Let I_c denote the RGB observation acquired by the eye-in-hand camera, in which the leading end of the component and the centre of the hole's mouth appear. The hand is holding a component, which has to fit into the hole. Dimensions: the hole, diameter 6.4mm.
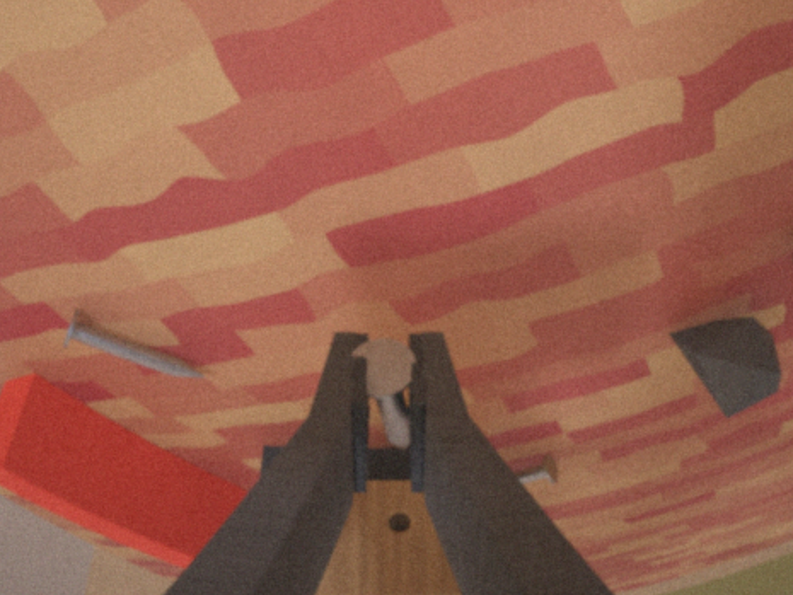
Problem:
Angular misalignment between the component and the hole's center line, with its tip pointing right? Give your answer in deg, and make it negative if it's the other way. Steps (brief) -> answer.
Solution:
Tip at x=404, y=447
30 mm back along its center line: x=386, y=386
If it were straight, that would be at x=400, y=380
The difference has a component of 14.3 px left
At about 5.85 px/mm, that's 14.3 / 5.85 = 2.4 mm
Its rear end leans asin(2.4 / 30) = 5° that way, so its tip points right
Final answer: 5
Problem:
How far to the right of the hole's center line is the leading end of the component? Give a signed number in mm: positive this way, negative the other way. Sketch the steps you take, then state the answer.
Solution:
Tip at x=404, y=447, hole at x=399, y=521
Gap along the axis ≈ 68.5 mm
Pushed straight in, it lands at x=408, y=535
Its miss has a component of 8.4 px right
Scale that way ≈ 3.57 px/mm
Offset = 8.4 / 3.57 = 2.4 mm
Final answer: 2.4
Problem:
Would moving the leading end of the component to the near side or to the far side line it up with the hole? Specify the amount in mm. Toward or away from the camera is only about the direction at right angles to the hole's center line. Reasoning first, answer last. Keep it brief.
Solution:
Tip at x=404, y=447, hole at x=399, y=521
Gap along the axis ≈ 68.5 mm
Pushed straight in, it lands at x=408, y=535
Its miss has a component of 14.7 px to the near side
Scale that way ≈ 3.07 px/mm
Offset = 14.7 / 3.07 = 4.8 mm
Final answer: far side, 4.8 mm
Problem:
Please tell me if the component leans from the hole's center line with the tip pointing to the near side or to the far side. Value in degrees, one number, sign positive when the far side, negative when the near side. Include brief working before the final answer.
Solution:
If it were straight, the component would be seen about 24° from end-on
It's seen about 22° from end-on
Its rear end leans 24 - 22 = 2° to the near side, so its tip points to the far side
Final answer: 2
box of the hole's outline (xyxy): [388, 512, 410, 531]
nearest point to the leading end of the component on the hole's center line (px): x=391, y=428
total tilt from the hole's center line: 5 degrees
